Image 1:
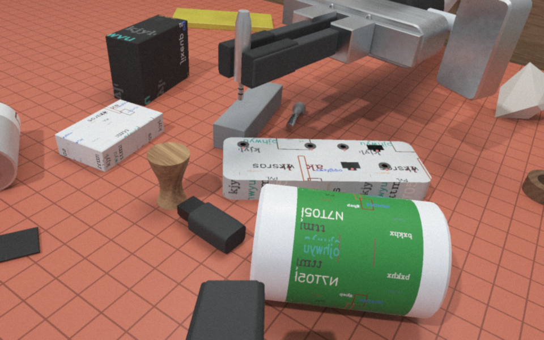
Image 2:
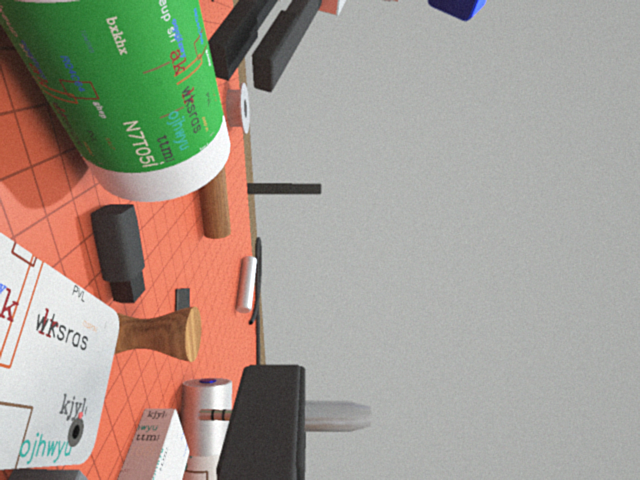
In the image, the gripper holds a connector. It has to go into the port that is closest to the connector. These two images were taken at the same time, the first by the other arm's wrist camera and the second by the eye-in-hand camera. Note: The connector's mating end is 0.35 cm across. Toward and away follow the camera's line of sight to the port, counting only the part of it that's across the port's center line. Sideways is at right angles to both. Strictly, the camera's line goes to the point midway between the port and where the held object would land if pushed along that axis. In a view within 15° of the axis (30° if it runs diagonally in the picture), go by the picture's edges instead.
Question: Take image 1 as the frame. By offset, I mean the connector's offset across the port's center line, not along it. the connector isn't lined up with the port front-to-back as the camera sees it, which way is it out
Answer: forward, toward the camera
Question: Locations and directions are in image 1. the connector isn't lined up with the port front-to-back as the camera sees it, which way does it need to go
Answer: back, away from the camera
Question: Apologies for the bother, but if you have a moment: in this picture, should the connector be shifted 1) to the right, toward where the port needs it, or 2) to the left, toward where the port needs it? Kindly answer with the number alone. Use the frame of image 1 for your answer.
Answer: 1
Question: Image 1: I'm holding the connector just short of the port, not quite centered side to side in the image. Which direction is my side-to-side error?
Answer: Leftward.
